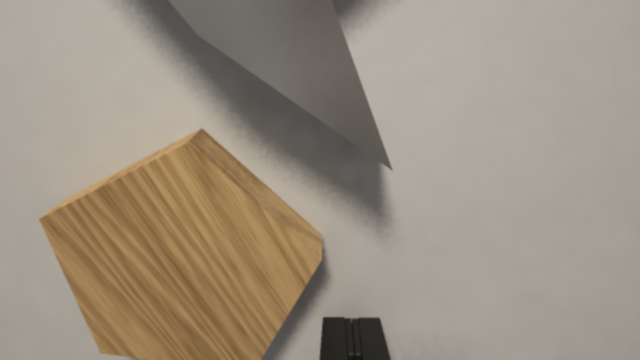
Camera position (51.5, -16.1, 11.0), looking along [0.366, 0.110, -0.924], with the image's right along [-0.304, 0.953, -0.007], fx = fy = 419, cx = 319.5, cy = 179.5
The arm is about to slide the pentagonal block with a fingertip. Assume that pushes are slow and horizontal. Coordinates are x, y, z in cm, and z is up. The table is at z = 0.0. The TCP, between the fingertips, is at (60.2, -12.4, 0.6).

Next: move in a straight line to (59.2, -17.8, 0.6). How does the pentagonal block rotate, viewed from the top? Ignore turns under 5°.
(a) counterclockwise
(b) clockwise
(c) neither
c
